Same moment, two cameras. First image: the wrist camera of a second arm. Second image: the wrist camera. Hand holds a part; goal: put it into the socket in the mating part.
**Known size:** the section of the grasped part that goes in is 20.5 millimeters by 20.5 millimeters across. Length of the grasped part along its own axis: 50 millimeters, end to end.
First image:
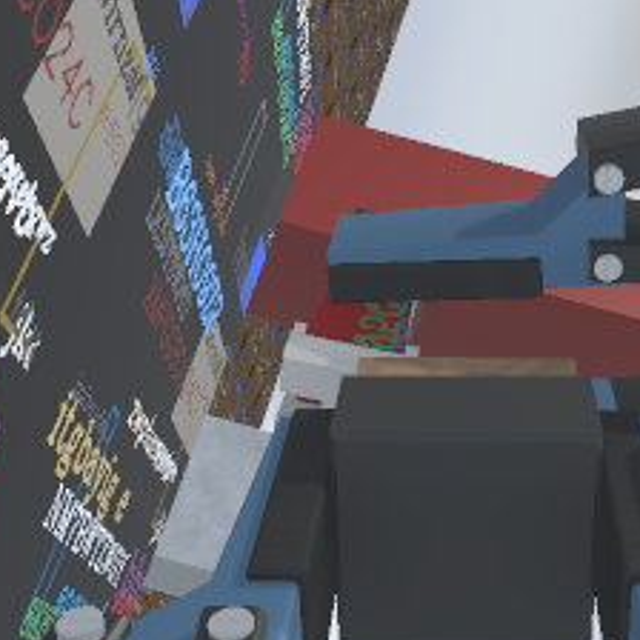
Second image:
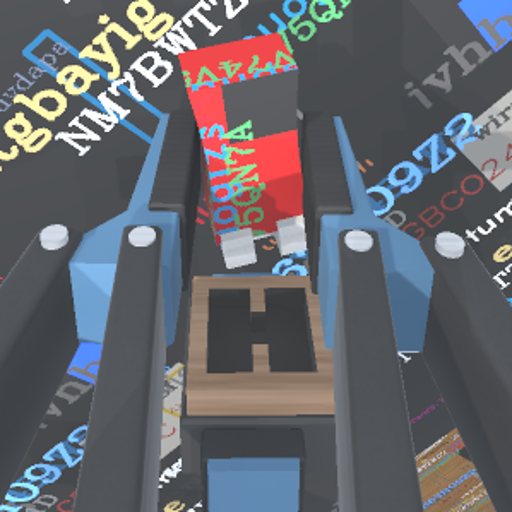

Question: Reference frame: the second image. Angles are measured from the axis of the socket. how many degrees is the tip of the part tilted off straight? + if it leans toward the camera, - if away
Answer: -6.0°
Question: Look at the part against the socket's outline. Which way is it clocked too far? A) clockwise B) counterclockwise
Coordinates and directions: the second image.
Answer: B
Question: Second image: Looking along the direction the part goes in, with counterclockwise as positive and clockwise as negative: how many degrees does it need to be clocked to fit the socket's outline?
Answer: -10.5°
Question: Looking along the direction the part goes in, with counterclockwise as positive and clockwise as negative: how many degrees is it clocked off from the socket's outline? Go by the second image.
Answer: 10.5°
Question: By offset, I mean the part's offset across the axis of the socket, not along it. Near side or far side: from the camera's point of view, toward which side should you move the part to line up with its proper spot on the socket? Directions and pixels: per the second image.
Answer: Near side
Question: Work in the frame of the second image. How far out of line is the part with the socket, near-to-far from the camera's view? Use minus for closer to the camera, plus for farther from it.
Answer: +20.4 mm
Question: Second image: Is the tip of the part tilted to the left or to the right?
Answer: The tip is tilted to the right.
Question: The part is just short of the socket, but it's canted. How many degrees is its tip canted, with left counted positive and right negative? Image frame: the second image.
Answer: -6.6°
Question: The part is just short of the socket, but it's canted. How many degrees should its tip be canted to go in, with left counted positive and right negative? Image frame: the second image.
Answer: +6.6°
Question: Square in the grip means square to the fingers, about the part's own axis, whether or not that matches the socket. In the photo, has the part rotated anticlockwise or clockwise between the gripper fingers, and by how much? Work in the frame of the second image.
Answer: It has rotated 13.1° anticlockwise between the fingers.
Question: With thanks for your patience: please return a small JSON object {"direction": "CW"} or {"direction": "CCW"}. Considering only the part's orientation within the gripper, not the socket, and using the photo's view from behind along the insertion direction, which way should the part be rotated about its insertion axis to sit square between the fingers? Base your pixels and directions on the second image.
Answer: {"direction": "CW"}
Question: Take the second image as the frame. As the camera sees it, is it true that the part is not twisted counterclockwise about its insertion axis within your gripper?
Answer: No
